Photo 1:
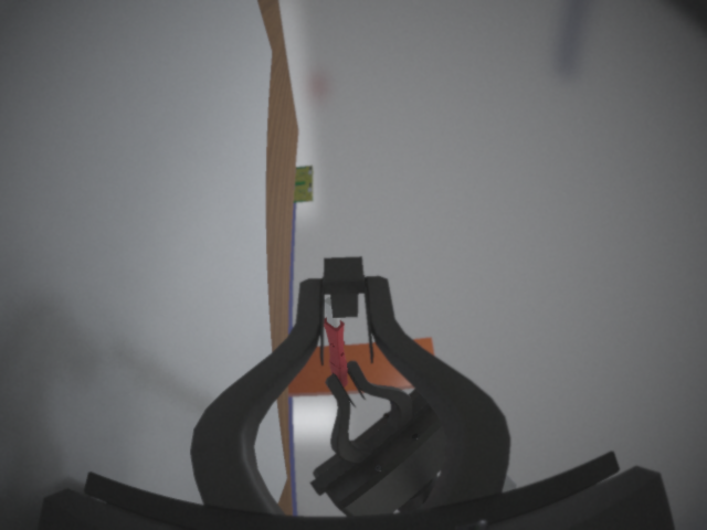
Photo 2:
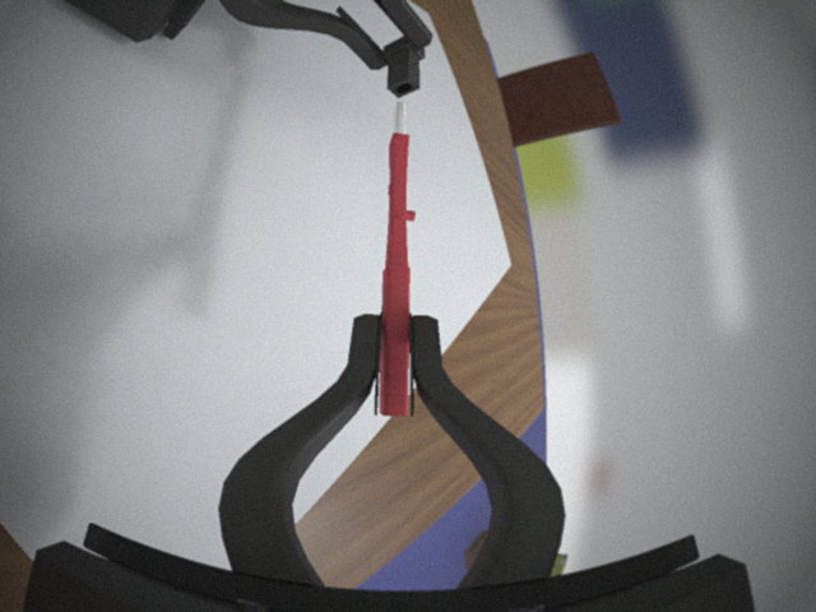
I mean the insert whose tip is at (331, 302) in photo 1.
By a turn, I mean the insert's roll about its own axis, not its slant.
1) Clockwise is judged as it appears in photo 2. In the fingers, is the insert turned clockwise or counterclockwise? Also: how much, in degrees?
Clockwise, 12°
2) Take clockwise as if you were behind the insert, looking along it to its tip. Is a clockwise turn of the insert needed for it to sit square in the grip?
No
